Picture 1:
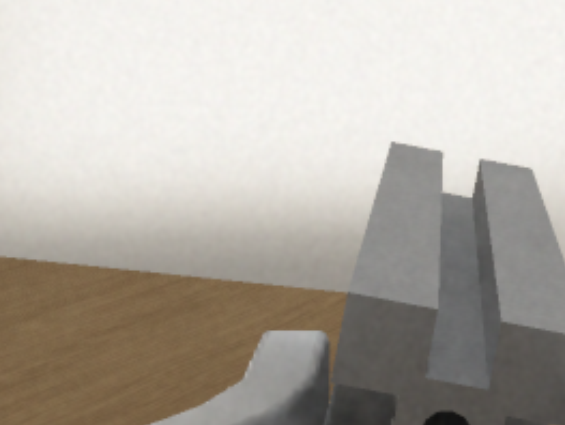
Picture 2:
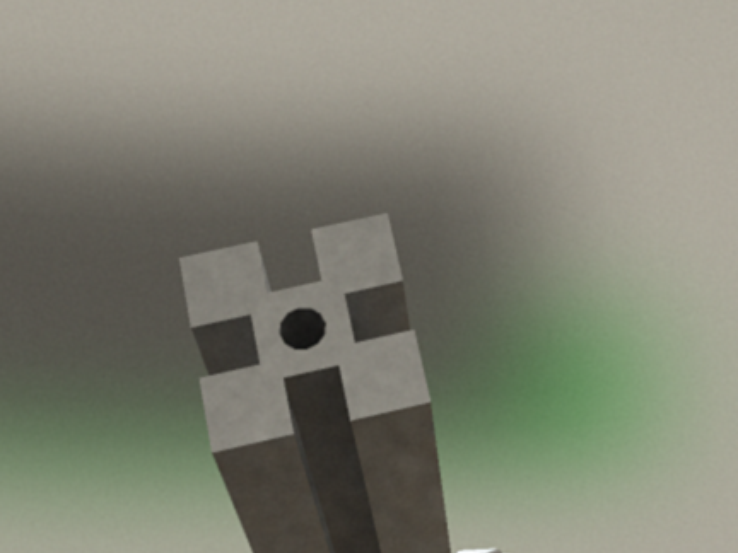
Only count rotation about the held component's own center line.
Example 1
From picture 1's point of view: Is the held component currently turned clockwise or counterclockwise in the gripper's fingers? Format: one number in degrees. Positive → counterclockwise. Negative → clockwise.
-10.4

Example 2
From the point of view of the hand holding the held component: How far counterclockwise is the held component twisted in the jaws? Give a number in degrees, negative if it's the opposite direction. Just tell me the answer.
-10.4

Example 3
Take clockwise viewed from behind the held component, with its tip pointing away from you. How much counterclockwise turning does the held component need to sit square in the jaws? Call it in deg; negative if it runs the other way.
10.4

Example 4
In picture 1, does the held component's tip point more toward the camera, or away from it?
away
